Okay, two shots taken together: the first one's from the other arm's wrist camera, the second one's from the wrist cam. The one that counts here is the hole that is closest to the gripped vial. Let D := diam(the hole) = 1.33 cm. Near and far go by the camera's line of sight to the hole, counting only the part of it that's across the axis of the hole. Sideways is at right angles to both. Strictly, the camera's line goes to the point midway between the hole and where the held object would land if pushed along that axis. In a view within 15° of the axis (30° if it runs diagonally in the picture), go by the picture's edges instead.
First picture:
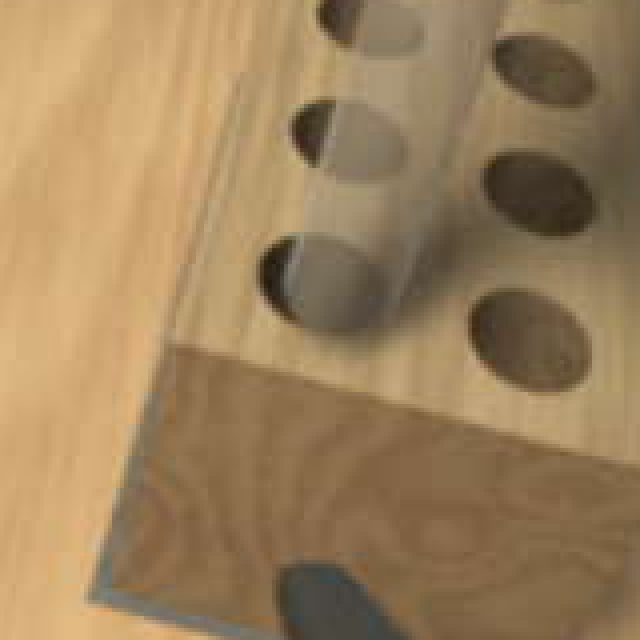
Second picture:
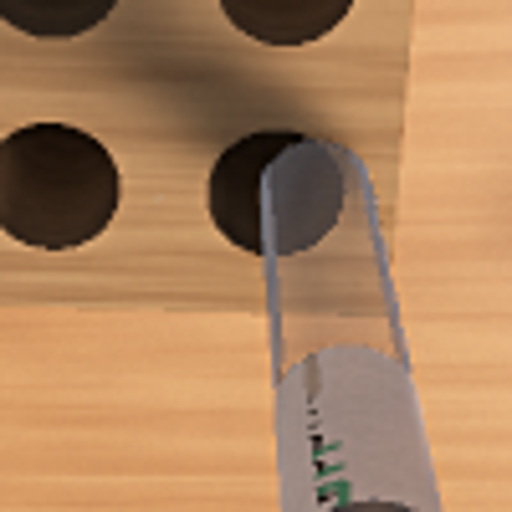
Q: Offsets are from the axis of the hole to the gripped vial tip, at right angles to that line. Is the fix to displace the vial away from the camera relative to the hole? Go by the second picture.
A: Yes

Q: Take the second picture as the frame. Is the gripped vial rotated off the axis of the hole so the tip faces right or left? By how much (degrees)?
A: 0°

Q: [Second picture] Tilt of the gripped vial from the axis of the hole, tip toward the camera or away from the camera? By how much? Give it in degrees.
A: 0°

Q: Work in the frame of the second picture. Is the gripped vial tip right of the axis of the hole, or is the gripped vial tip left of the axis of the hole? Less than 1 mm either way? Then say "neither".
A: right

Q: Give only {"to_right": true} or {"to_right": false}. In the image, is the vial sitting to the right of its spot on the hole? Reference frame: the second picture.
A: {"to_right": true}

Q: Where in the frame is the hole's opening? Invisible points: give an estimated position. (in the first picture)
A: (323, 283)

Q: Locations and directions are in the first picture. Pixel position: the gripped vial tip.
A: (337, 299)

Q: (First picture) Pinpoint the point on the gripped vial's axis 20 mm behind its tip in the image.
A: (389, 148)

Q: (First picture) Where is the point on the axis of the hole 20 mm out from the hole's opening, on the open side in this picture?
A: (371, 134)

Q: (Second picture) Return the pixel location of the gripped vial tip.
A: (315, 189)

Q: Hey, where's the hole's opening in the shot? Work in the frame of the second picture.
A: (275, 194)

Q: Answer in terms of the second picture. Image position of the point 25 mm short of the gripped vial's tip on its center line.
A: (332, 306)

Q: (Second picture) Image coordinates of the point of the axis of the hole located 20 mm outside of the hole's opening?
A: (283, 284)

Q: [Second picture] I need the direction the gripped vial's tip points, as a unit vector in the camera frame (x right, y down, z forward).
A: [0.00, -0.42, 0.91]

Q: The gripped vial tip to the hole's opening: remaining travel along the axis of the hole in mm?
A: 2 mm

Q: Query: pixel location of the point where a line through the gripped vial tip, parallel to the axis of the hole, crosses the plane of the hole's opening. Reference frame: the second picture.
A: (314, 181)

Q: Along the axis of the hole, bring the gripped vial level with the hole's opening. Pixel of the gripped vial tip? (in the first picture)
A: (332, 314)
